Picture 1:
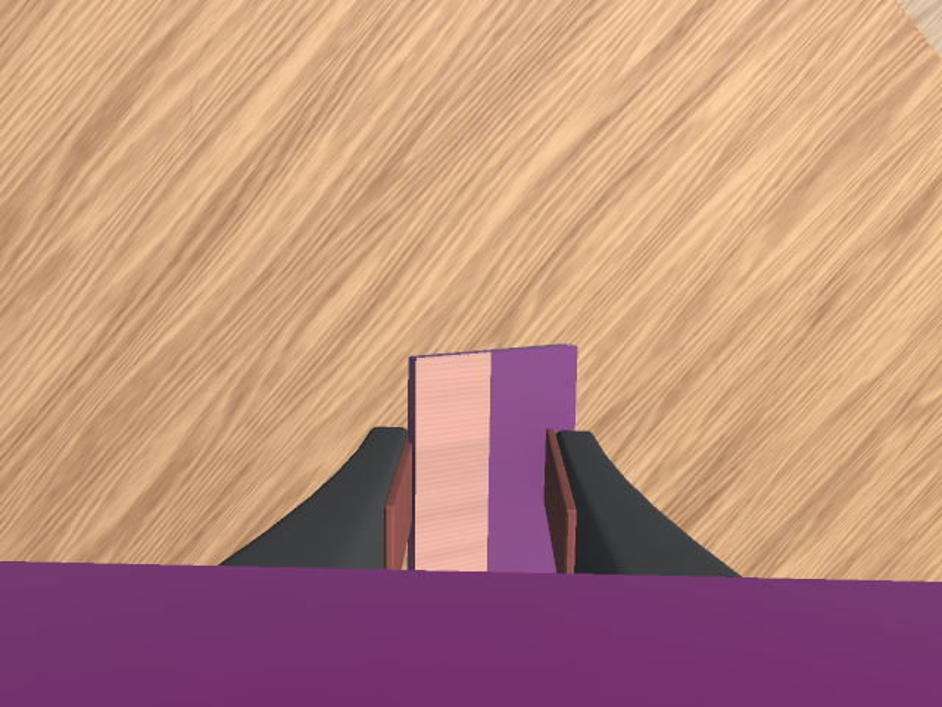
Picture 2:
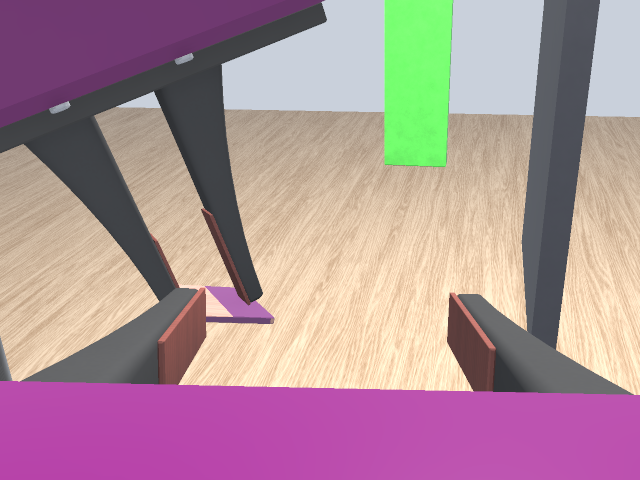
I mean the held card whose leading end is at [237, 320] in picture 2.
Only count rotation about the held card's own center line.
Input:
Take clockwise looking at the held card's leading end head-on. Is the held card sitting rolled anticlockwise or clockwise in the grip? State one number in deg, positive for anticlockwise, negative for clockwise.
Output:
-32
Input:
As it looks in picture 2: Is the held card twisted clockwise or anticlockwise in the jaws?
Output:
Clockwise
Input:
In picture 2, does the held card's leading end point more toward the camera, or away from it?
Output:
Toward
